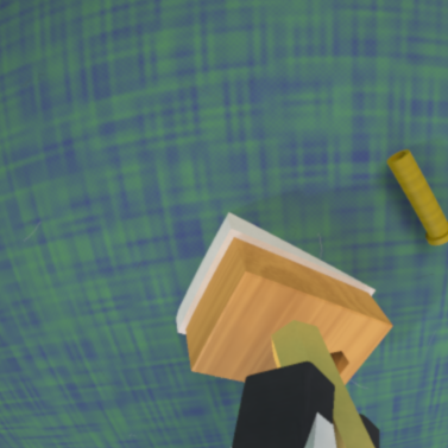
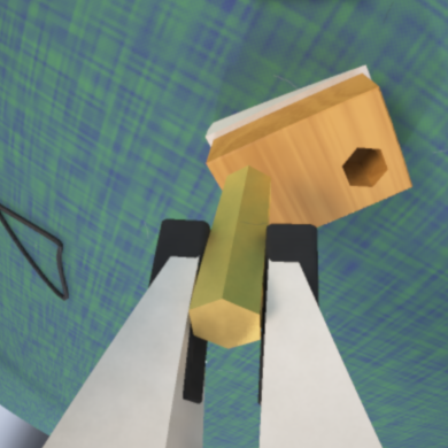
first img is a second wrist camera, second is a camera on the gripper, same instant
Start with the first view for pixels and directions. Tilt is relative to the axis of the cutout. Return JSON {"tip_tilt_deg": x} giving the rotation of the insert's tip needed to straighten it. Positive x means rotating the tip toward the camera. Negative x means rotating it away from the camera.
{"tip_tilt_deg": 3}
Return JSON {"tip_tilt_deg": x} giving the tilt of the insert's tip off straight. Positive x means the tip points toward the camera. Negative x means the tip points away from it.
{"tip_tilt_deg": -3}
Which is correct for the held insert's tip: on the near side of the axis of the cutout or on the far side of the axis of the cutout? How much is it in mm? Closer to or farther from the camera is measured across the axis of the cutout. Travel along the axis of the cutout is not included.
32 mm to the near side
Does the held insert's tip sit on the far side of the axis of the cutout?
no
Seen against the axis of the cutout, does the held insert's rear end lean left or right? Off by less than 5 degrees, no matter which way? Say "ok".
ok
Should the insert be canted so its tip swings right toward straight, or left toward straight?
Left
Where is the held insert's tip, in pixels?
[295, 341]
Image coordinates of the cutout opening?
[328, 367]
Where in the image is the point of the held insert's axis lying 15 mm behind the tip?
[313, 388]
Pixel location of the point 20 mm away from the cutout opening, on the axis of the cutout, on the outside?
[354, 415]
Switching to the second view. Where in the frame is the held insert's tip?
[249, 187]
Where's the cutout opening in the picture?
[365, 167]
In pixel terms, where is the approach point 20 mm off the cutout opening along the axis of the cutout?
[385, 203]
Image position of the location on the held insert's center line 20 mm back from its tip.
[240, 238]
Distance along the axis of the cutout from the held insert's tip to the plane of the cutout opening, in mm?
15 mm
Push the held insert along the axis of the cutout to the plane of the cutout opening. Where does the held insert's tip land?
[250, 161]
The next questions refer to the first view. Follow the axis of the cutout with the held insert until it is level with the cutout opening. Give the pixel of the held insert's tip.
[277, 301]
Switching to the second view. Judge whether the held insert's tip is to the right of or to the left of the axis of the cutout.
left
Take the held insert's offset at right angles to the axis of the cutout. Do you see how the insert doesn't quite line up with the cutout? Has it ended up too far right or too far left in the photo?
It's ended up too far left.
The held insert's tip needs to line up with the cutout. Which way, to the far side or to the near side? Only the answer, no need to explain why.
far side
